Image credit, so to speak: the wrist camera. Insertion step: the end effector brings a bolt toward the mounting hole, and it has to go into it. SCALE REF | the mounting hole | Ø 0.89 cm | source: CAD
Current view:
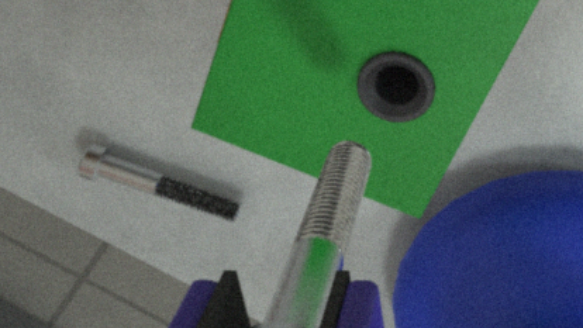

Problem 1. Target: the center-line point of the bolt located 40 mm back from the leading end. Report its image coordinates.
[298, 314]
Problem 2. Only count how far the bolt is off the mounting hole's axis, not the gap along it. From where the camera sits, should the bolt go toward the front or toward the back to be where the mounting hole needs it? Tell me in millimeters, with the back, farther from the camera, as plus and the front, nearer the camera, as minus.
-6.1 mm
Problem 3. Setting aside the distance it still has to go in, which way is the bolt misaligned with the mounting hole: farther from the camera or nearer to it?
Farther
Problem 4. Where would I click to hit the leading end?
[350, 159]
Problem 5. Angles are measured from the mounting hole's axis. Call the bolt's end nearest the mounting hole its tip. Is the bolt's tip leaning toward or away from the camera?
It's leaning away from the camera.
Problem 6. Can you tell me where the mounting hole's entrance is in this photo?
[395, 89]
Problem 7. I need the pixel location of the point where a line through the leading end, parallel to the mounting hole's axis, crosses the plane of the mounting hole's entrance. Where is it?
[367, 109]
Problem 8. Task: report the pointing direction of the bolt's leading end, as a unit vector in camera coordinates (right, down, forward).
[0.02, -0.41, 0.91]
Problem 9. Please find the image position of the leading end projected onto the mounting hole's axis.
[381, 138]
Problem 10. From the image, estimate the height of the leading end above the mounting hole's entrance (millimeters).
17.7 mm
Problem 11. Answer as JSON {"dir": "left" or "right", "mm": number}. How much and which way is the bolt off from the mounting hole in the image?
{"dir": "left", "mm": 4.1}
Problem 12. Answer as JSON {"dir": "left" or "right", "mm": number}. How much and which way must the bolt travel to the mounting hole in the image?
{"dir": "right", "mm": 4.1}
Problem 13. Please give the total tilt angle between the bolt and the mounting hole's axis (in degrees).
4.5 deg
